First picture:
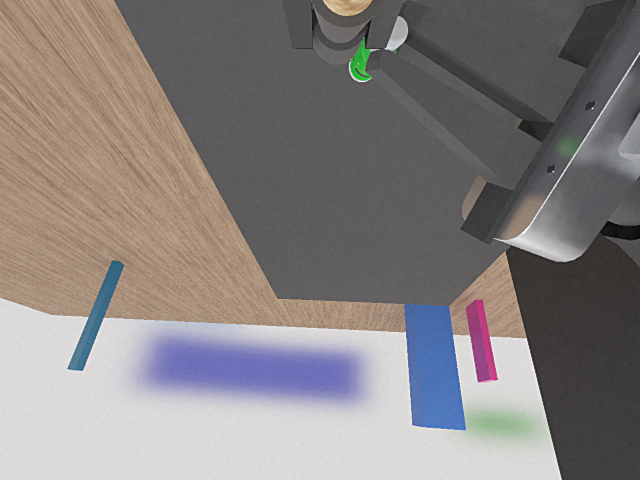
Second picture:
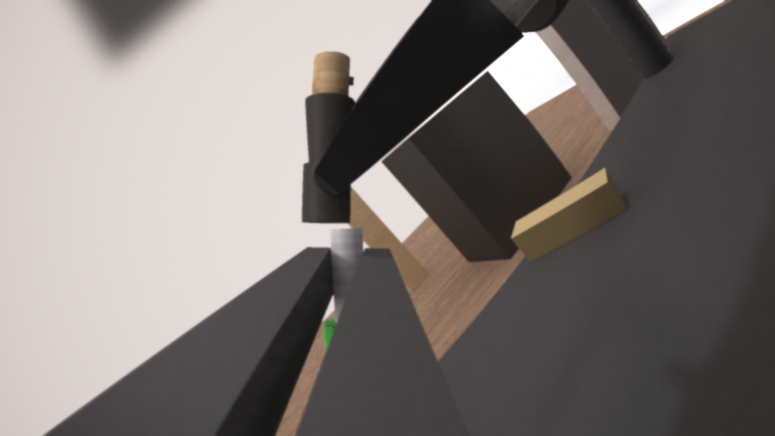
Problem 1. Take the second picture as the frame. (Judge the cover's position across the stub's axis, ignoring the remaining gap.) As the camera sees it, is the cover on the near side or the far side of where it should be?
the far side
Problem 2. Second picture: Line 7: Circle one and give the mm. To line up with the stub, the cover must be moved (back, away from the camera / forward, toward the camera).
Forward, toward the camera, 21.7 mm
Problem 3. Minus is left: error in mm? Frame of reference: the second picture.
-6.9 mm
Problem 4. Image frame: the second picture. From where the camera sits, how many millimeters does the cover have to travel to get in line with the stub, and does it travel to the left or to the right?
6.9 mm, to the right
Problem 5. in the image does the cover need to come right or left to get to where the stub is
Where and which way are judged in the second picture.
right
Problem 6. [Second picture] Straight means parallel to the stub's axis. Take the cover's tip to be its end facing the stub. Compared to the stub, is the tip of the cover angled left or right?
Left.
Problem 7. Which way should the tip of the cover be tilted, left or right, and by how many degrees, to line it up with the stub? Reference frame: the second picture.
Right, 4 degrees
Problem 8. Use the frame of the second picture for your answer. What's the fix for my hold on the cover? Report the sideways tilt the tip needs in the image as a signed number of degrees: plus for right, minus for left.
4°
